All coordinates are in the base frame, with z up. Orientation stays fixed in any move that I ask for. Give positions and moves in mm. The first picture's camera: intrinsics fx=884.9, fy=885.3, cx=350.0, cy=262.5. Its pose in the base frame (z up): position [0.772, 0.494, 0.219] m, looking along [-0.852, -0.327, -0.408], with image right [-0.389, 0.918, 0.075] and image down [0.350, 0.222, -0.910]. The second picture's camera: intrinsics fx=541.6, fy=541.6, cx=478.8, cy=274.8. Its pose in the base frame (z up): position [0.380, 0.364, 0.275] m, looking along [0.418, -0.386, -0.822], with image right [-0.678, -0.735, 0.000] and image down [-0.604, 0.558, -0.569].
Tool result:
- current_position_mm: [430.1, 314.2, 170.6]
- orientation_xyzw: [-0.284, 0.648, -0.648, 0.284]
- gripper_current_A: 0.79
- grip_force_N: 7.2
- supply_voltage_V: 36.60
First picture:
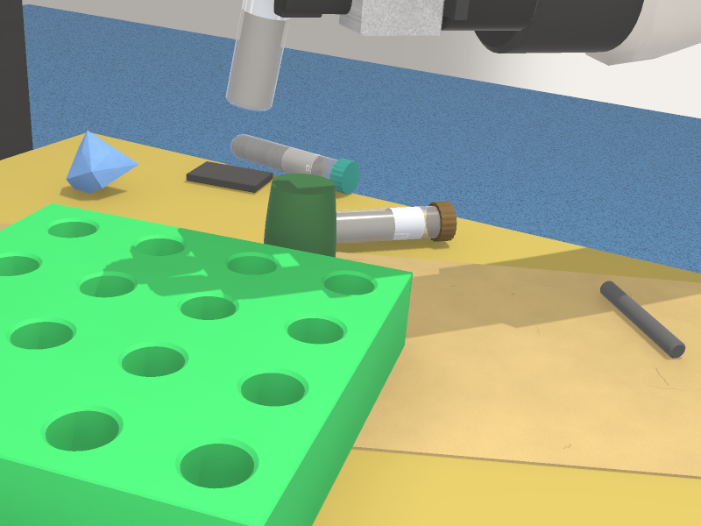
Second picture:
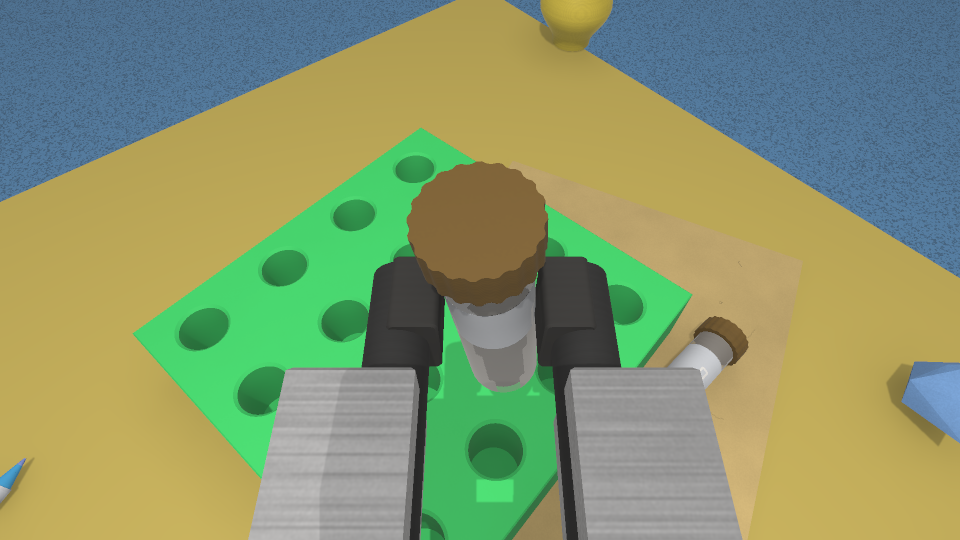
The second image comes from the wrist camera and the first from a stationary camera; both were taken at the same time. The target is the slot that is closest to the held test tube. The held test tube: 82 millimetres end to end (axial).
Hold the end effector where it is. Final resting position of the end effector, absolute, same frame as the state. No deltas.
[430.1, 314.2, 170.6]
